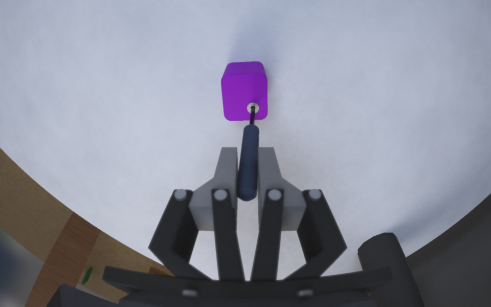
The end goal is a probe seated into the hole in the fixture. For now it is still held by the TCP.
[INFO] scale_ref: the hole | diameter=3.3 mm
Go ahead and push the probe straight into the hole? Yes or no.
No. Swing the probe's back end 4° right and 7° to the near side, pivoting on its tip. Then slide it straight in.

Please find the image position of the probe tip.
[253, 107]

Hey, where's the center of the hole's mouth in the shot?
[253, 108]

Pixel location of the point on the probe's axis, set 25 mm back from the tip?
[251, 129]

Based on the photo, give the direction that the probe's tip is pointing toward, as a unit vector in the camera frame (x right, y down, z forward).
[0.06, -0.66, 0.75]

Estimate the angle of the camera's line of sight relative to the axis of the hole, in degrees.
23

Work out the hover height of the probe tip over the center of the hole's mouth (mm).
0

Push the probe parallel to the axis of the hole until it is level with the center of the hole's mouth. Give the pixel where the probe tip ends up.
[253, 107]

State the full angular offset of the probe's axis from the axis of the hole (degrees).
8
